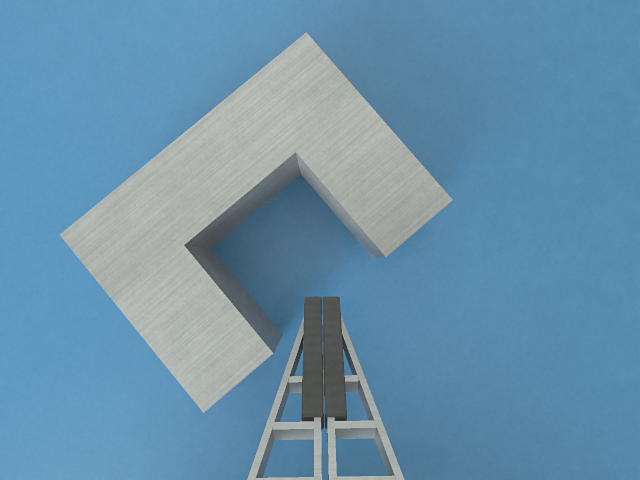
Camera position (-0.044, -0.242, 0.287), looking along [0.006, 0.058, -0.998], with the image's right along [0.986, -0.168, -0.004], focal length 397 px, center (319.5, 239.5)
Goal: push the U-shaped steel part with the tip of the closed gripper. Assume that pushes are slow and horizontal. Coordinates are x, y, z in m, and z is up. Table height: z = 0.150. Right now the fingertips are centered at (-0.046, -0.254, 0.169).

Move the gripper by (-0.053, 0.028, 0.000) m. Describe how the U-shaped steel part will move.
It slides, and turns clockwise by about 40° (seen from above).

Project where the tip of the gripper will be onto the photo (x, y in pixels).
(129, 242)

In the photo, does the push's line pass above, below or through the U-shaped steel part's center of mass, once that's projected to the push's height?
Below it

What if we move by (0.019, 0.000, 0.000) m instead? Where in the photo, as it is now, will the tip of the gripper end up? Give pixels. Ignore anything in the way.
(387, 293)
